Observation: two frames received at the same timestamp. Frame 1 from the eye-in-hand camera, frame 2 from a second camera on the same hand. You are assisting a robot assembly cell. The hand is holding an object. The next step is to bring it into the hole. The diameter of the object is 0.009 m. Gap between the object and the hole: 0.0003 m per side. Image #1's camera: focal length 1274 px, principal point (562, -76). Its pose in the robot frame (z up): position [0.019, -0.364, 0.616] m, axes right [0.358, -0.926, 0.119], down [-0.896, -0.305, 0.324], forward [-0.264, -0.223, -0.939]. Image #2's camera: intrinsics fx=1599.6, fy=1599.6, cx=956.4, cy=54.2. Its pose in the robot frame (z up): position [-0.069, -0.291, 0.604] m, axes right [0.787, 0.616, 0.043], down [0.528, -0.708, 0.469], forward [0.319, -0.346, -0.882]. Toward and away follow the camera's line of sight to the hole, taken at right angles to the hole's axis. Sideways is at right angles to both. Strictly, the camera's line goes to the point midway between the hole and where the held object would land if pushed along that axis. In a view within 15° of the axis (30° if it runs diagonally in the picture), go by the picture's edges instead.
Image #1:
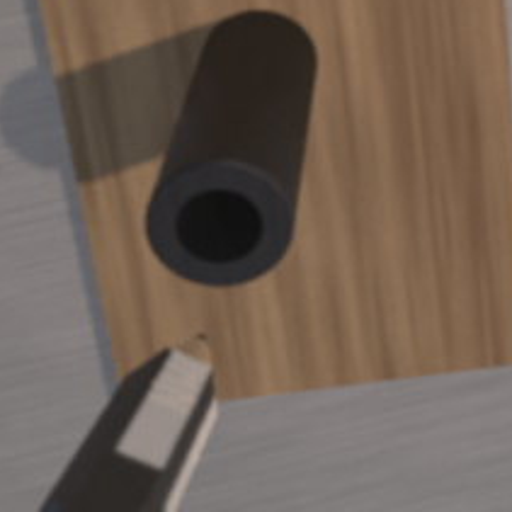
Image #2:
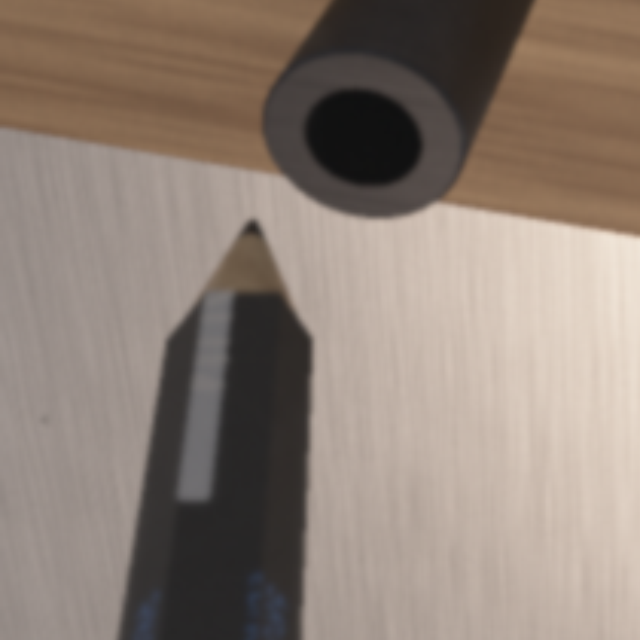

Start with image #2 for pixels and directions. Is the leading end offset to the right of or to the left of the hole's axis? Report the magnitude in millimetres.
Left, 4 mm
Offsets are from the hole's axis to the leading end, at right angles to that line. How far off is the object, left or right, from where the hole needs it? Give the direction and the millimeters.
4 mm left
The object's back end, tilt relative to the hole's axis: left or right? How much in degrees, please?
Right, 14°
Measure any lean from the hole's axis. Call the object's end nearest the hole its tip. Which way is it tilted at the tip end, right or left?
left
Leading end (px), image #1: (201, 337)
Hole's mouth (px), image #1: (219, 226)
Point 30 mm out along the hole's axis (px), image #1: (174, 411)
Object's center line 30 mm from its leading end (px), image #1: (122, 486)
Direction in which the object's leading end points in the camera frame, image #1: [-0.07, -0.06, 1.00]
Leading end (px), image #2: (252, 223)
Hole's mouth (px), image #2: (363, 138)
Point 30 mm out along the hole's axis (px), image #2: (232, 376)
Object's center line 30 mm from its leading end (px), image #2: (223, 518)
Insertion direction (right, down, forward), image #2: [-0.04, -0.47, 0.88]
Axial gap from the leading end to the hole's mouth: 14 mm
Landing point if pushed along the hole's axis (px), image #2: (313, 125)
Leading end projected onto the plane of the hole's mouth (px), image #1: (220, 257)
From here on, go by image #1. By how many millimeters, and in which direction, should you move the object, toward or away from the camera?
4 mm toward the camera
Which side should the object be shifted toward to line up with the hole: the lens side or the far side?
the lens side
